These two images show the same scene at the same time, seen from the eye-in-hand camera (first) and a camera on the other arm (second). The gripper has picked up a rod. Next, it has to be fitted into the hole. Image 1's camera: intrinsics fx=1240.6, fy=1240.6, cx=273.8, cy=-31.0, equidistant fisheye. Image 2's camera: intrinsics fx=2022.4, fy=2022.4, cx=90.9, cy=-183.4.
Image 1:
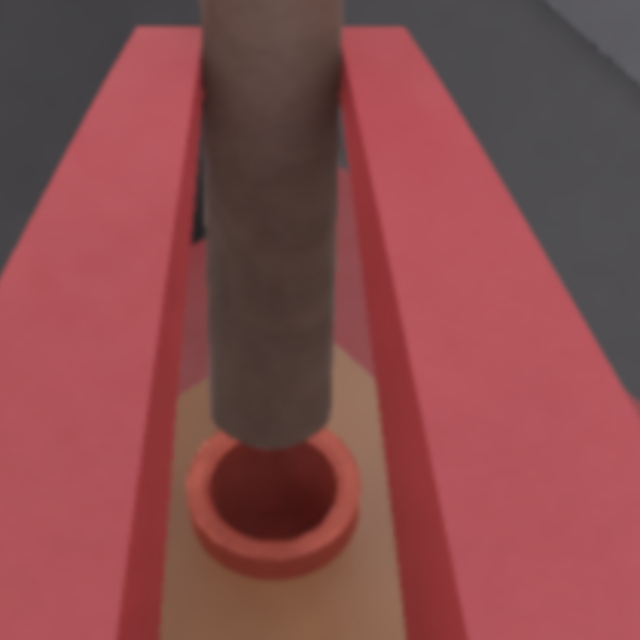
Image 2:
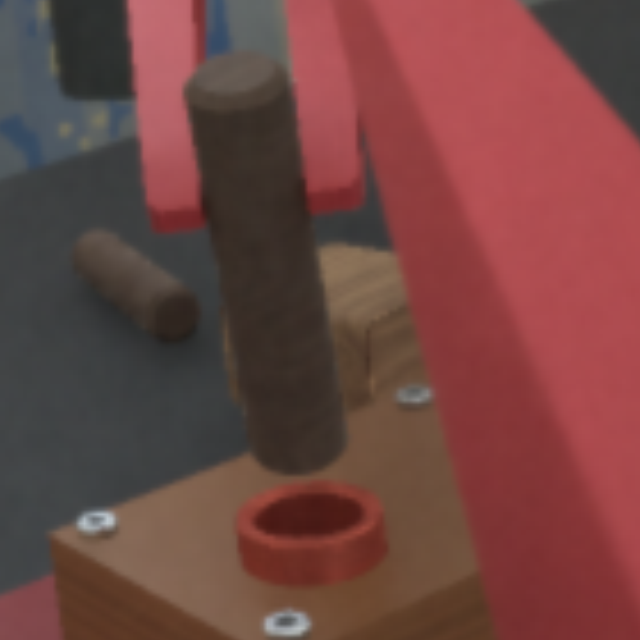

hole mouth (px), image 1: (273, 482)
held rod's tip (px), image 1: (270, 420)
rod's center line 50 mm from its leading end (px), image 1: (271, 21)
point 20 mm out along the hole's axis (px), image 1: (268, 390)
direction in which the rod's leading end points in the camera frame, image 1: [0.00, 0.95, 0.31]
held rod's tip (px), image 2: (300, 450)
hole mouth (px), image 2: (308, 510)
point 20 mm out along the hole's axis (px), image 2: (291, 376)
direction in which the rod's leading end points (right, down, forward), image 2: [0.18, 0.91, 0.37]
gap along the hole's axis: 10 mm
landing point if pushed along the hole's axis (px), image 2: (309, 518)
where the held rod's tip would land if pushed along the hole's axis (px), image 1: (272, 464)
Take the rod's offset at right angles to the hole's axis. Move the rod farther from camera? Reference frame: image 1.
No
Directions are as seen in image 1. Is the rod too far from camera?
Yes
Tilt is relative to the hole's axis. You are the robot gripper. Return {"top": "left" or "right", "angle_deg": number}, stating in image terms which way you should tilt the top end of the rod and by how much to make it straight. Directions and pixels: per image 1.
{"top": "left", "angle_deg": 2}
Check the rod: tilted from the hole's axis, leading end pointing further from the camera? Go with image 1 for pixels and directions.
no
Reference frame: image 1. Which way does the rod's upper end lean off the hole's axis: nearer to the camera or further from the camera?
further
